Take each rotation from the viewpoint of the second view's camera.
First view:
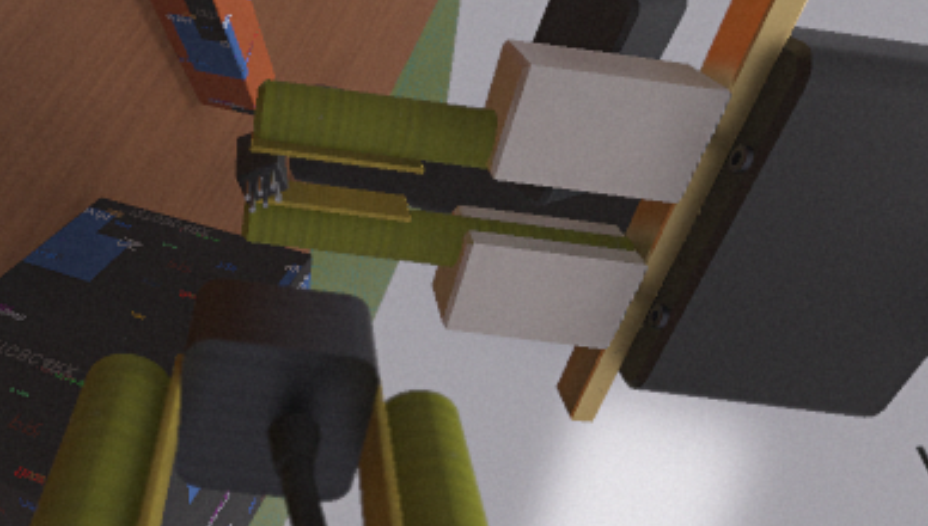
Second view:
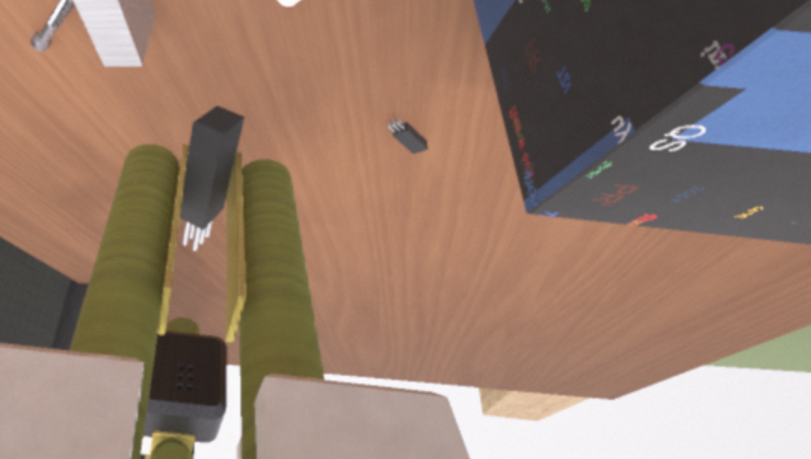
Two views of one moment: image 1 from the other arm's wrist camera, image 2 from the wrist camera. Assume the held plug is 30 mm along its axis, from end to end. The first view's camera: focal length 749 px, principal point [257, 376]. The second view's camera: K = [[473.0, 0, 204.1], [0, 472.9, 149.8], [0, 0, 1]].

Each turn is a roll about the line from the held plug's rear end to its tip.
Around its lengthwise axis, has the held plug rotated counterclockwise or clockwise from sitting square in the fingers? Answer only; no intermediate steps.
Clockwise
